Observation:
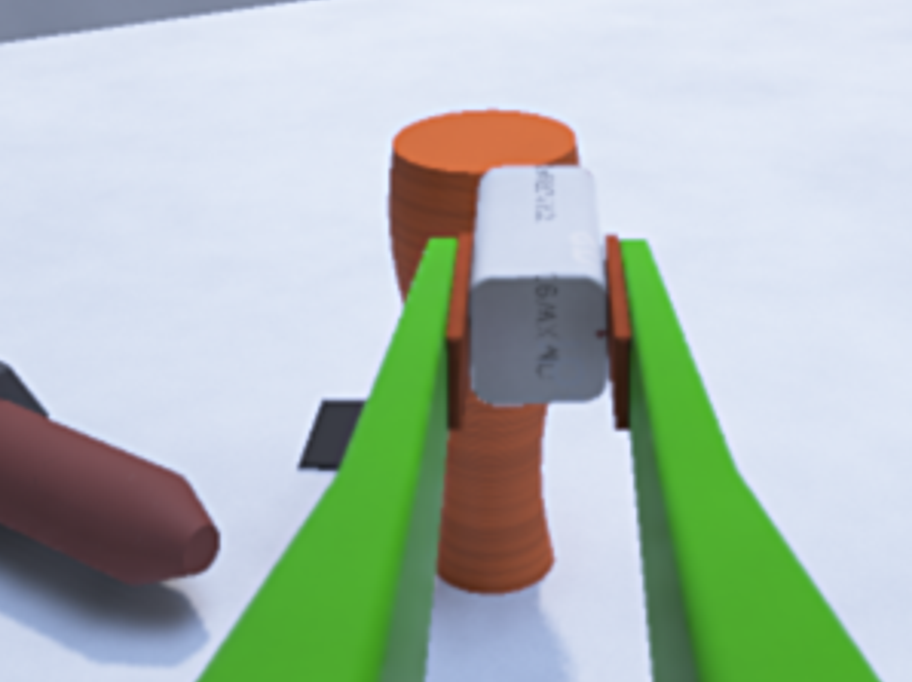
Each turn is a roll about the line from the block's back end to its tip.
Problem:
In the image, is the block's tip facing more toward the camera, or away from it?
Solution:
away
